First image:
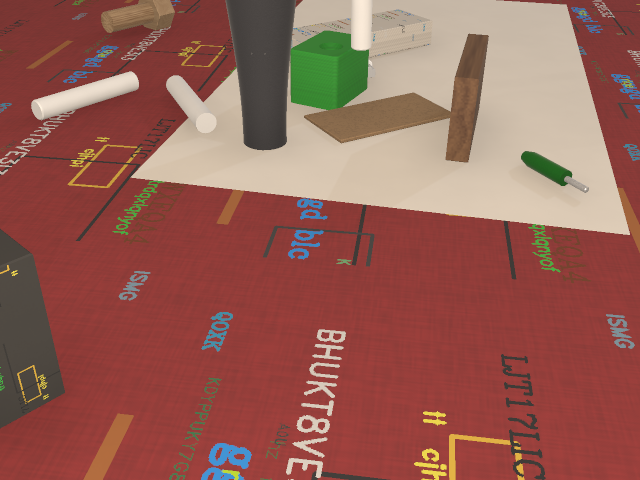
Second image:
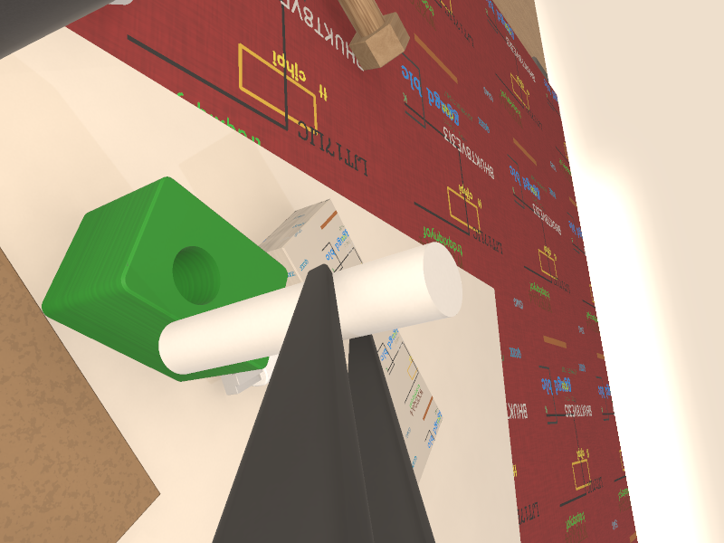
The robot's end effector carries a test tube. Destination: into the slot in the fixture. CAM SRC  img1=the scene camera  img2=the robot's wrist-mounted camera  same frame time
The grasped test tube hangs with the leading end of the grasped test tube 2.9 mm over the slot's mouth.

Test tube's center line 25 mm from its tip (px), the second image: (237, 332)
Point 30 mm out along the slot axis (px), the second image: (267, 254)

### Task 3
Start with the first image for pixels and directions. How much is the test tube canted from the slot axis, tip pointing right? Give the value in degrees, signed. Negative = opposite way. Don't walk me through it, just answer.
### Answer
+1.4

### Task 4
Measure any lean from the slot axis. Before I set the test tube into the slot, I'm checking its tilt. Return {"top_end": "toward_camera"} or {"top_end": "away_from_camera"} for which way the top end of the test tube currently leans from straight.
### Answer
{"top_end": "toward_camera"}

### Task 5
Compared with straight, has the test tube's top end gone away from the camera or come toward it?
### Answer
Toward

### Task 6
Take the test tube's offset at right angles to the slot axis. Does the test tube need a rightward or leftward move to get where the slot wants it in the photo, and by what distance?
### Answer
Leftward, 23.0 mm

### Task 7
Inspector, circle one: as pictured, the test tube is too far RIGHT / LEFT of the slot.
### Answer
Right
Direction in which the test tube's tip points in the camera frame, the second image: [-0.78, 0.24, 0.58]
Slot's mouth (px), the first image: (331, 46)
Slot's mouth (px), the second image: (197, 275)
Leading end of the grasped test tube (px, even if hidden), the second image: (180, 347)

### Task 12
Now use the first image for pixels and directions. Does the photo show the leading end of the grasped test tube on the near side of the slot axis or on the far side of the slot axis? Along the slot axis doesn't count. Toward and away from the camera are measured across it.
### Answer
Near side

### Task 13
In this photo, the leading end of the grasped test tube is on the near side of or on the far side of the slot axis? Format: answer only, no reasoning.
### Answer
Near side
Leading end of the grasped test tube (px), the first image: (361, 47)
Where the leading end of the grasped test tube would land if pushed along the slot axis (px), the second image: (173, 349)
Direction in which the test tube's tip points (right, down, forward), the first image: [0.01, 0.82, 0.57]
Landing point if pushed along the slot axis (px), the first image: (360, 51)
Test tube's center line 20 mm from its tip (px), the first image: (361, 21)
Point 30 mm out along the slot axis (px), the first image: (331, 6)

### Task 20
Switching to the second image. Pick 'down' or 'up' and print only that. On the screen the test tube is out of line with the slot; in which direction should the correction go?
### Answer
up

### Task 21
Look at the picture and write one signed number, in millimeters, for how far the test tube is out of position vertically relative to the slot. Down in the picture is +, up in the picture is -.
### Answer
+19.8 mm
